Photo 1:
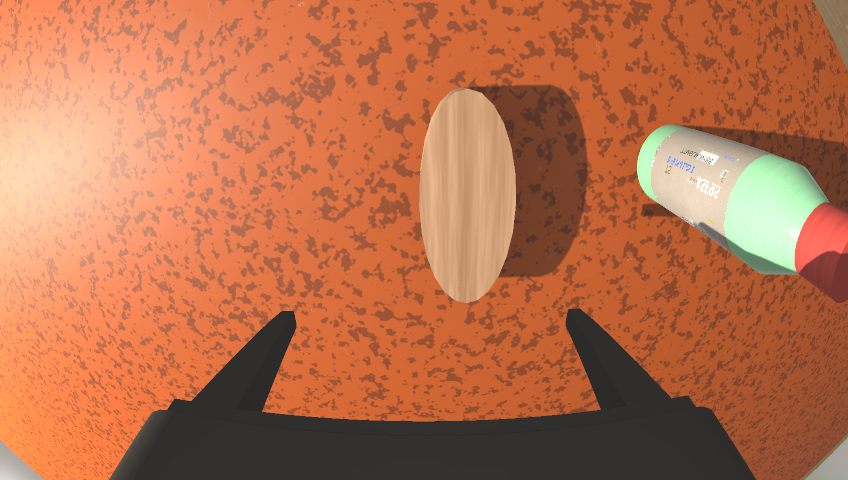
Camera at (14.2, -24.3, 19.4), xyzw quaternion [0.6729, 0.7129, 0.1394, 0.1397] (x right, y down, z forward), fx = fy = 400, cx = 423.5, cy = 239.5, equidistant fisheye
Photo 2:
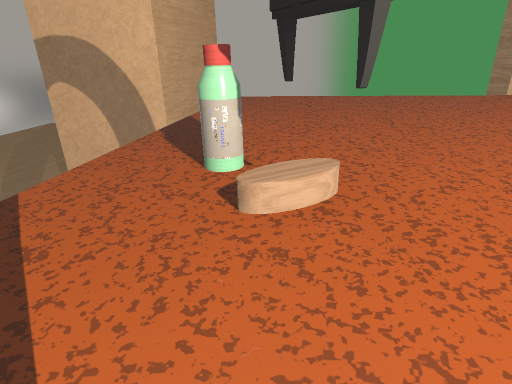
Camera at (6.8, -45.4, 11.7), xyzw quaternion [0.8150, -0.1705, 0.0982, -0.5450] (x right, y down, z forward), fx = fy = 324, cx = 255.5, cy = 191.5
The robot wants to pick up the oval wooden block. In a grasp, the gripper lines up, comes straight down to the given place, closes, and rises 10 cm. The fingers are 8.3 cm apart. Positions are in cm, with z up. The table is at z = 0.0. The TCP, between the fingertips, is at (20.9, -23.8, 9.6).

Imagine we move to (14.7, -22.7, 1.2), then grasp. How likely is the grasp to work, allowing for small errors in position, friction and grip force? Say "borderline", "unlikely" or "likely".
unlikely

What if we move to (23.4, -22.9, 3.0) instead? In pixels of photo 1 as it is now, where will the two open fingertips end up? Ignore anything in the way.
(359, 285) and (532, 284)

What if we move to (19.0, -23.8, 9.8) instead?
(287, 268) and (582, 266)

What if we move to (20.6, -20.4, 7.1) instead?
(412, 278) and (631, 273)

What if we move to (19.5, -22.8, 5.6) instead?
(349, 229) and (566, 228)

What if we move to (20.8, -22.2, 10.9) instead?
(339, 347) and (628, 338)

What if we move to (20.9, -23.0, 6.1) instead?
(343, 268) and (559, 265)

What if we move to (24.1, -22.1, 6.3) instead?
(366, 340) and (563, 336)

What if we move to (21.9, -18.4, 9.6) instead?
(470, 357) and (691, 339)
